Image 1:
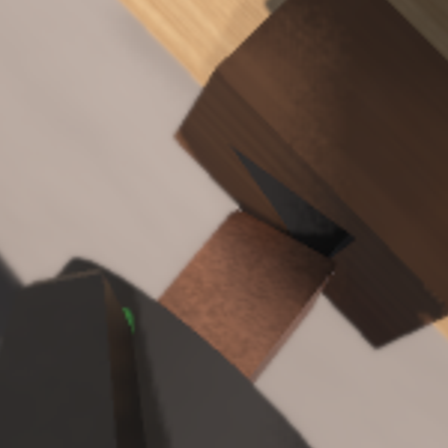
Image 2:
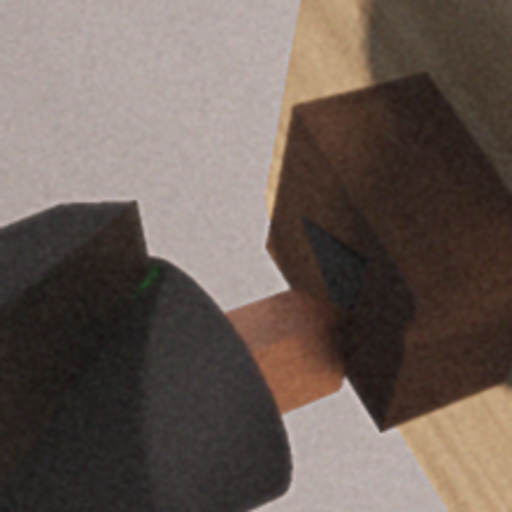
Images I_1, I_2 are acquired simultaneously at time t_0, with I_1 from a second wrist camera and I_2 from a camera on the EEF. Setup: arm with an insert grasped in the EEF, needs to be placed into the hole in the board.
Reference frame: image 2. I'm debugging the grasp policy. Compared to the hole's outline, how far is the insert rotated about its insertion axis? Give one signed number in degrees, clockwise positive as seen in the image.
-8°
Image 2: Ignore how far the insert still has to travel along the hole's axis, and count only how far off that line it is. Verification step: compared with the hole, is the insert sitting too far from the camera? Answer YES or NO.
YES
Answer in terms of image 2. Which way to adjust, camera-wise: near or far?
Near.
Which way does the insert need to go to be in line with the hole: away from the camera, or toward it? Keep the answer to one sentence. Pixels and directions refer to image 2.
It needs to go toward the camera.
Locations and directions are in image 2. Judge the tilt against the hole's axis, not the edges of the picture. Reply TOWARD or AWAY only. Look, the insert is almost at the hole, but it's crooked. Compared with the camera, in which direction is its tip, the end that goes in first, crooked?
AWAY
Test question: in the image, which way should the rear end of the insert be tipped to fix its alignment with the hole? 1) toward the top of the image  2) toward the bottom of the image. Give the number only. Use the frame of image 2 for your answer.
1
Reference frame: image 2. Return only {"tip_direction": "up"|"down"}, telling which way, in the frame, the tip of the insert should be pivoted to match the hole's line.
{"tip_direction": "down"}
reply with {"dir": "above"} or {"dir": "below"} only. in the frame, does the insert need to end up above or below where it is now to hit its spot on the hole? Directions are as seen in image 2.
{"dir": "above"}
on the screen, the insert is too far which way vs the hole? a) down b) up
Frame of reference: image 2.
a
